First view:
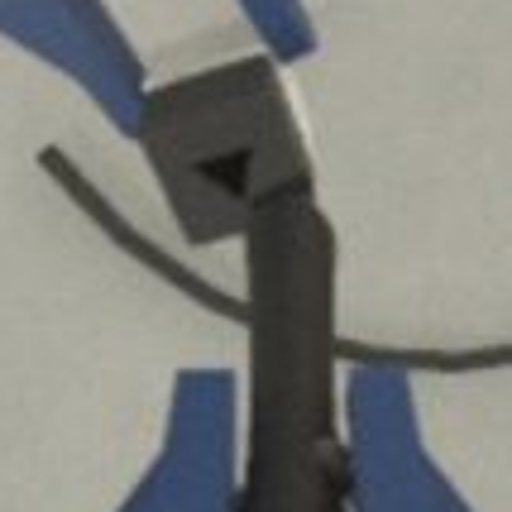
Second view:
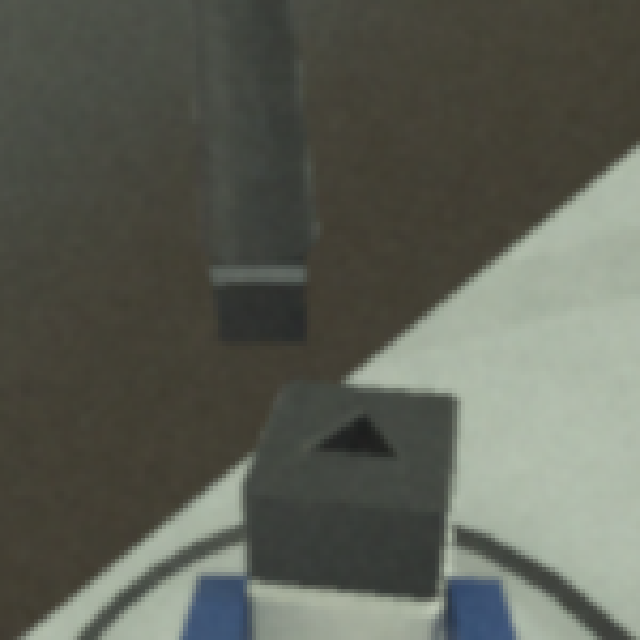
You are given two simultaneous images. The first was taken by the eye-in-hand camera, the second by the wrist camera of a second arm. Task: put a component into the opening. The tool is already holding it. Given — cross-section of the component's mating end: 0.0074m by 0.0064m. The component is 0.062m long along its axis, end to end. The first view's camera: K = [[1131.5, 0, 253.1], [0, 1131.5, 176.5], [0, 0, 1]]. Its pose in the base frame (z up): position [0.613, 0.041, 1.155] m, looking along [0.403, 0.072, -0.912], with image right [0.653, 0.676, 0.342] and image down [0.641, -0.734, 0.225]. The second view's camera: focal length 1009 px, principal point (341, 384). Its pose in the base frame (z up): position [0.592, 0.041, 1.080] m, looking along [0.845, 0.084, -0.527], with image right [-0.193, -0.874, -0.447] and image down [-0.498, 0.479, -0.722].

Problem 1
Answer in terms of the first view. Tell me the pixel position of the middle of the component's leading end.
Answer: (289, 197)
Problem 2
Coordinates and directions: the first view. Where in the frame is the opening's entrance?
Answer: (228, 172)
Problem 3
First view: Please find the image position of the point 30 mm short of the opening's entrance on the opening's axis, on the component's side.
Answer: (222, 331)
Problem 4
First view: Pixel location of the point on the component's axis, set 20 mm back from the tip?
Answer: (291, 298)
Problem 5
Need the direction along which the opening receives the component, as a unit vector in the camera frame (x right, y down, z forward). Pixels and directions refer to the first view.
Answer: [0.00, -0.53, 0.85]
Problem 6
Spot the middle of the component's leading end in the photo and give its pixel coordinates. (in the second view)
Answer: (265, 331)
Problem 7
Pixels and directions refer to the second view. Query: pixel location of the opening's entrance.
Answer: (357, 436)
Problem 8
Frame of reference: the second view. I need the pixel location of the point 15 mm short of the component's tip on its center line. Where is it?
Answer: (253, 164)
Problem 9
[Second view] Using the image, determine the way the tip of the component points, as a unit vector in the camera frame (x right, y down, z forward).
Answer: [0.02, 0.83, 0.56]
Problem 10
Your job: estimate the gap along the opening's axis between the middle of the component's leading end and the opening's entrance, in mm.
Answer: 10.4
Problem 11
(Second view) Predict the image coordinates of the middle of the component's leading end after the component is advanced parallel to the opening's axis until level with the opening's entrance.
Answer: (270, 433)
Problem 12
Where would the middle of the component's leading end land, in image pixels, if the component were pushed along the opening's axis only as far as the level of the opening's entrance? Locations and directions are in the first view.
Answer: (286, 149)
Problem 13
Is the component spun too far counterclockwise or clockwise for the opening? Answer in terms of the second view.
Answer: Counterclockwise
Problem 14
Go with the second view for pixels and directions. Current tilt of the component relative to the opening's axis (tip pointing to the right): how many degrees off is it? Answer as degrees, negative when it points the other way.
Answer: 1
